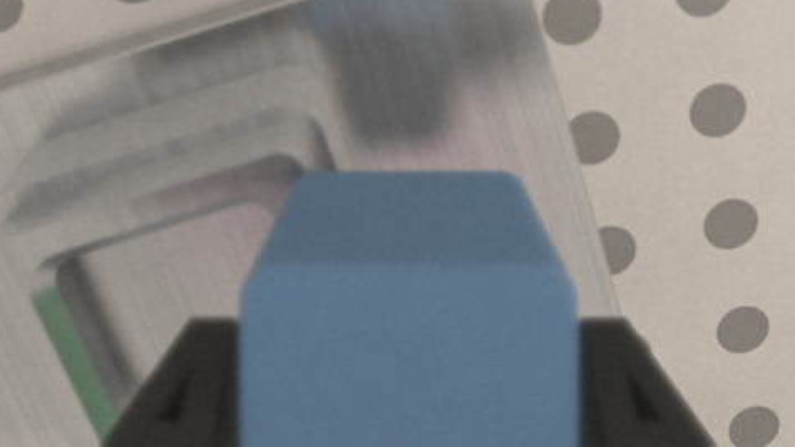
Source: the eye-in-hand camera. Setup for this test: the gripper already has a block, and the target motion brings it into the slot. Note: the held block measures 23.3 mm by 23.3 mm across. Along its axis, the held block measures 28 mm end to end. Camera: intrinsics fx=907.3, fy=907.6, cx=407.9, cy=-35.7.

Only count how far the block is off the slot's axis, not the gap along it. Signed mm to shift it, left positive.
22 mm
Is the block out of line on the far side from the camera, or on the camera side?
On the camera side, 10 mm.
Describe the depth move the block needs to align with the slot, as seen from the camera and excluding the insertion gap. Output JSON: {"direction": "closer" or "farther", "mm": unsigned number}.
{"direction": "farther", "mm": 10}
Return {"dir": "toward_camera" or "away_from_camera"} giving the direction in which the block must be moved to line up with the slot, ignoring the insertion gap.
{"dir": "away_from_camera"}
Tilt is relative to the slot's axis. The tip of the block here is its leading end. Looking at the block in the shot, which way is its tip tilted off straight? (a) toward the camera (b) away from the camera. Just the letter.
b
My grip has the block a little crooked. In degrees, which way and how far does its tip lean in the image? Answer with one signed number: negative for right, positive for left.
-6°
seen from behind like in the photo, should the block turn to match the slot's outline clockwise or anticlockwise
anticlockwise
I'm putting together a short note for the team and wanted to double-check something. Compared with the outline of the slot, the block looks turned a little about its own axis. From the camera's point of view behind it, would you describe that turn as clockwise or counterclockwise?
Clockwise
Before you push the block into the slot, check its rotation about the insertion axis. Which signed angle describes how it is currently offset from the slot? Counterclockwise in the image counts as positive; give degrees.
-17°
